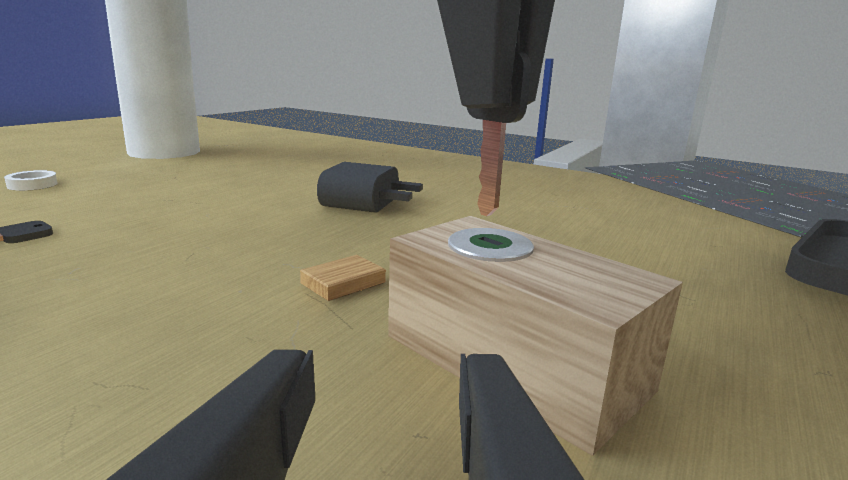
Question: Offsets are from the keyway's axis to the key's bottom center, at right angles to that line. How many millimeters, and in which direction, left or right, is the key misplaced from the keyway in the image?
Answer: 2.1 mm, left

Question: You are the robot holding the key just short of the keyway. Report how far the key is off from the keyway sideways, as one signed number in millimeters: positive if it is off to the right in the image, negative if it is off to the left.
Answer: -2.1 mm

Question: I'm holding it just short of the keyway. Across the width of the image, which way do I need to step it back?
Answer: To the right.

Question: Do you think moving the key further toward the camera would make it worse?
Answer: No

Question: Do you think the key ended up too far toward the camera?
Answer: No

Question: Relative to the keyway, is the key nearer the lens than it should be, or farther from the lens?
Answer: Farther
